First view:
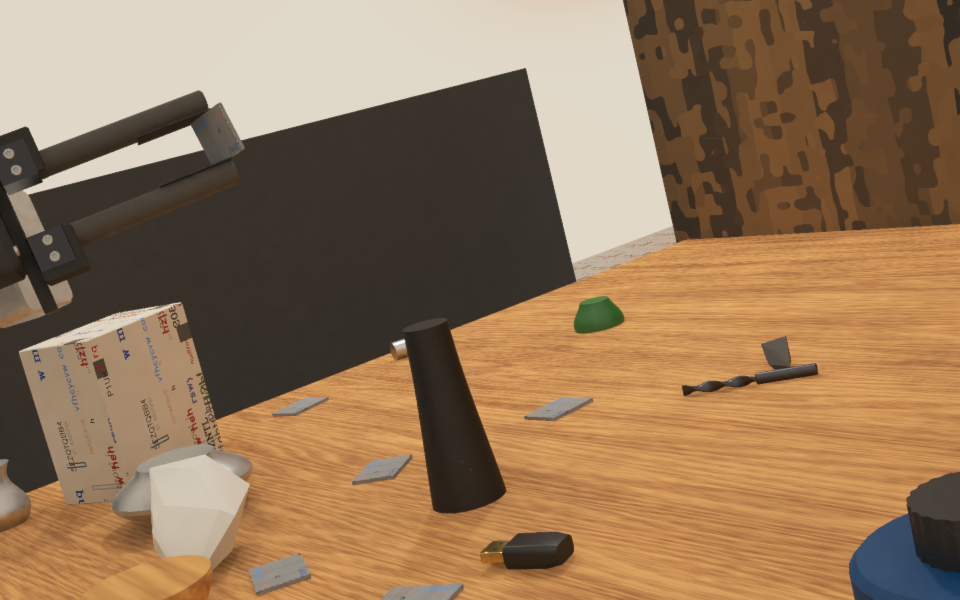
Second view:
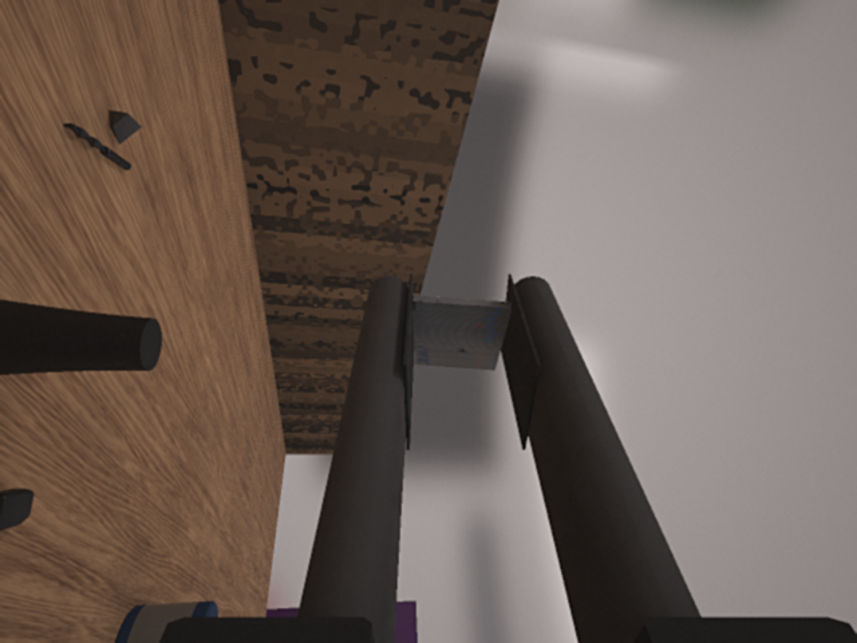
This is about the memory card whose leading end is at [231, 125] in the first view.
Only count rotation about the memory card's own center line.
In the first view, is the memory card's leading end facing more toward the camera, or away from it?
Toward
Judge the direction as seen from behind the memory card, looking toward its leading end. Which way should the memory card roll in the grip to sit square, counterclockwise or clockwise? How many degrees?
Counterclockwise, 4.6°
